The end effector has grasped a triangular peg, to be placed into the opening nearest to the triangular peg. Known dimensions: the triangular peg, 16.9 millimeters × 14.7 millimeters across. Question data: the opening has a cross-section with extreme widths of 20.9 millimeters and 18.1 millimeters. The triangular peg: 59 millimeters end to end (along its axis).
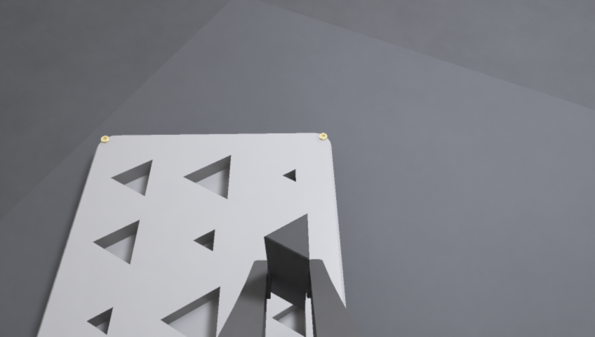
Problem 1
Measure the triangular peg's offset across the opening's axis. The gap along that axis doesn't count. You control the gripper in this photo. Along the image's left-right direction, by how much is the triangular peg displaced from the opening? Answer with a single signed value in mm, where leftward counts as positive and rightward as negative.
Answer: +0.8 mm
